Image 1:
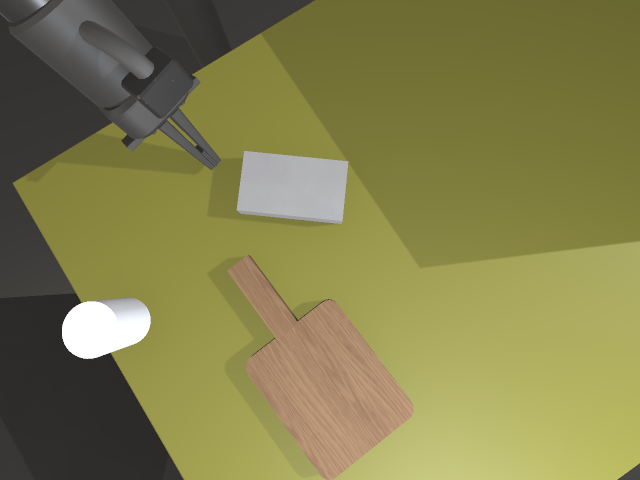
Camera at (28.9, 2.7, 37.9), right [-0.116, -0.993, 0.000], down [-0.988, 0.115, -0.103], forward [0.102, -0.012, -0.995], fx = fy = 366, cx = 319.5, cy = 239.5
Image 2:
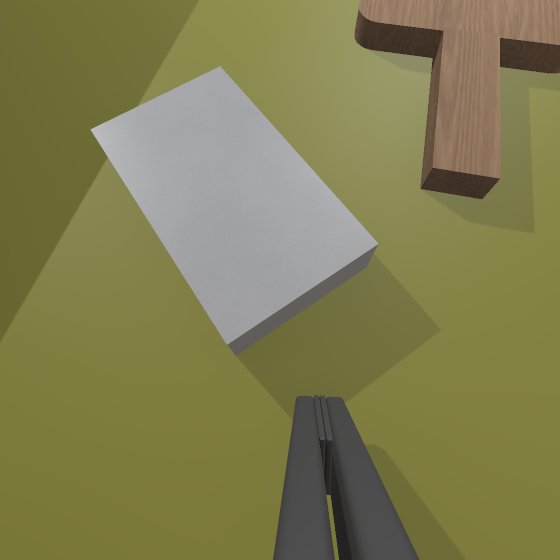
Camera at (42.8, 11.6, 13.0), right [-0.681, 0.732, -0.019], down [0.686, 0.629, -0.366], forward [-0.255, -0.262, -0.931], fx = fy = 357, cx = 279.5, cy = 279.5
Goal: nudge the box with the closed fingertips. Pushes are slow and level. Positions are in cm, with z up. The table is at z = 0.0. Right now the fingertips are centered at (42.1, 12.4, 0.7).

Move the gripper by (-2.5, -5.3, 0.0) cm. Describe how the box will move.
It slides along with almost no turn.

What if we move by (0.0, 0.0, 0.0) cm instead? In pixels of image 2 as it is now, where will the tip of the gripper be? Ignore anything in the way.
(318, 418)
